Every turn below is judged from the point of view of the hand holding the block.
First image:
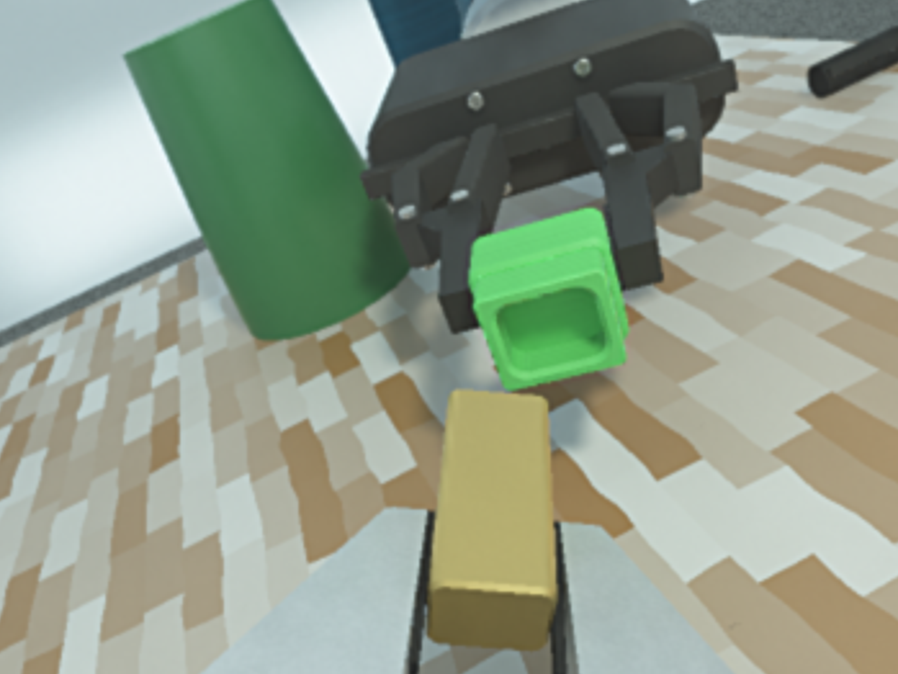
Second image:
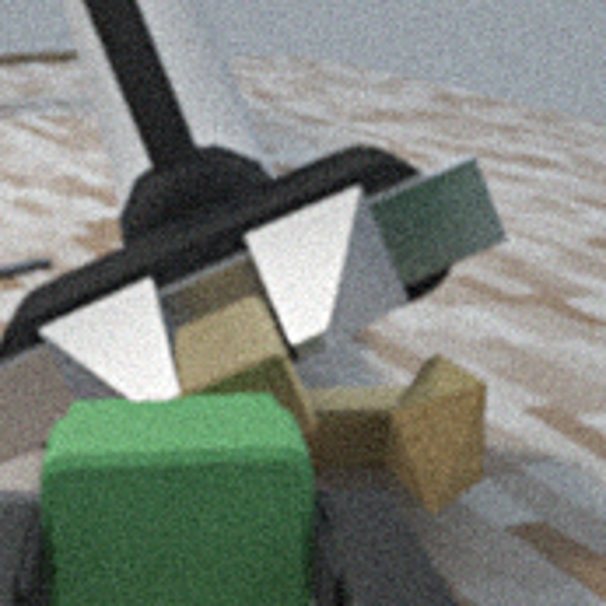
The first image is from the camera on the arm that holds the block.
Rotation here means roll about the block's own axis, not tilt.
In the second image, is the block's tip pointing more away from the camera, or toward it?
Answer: Toward
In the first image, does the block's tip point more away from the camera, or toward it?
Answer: Away
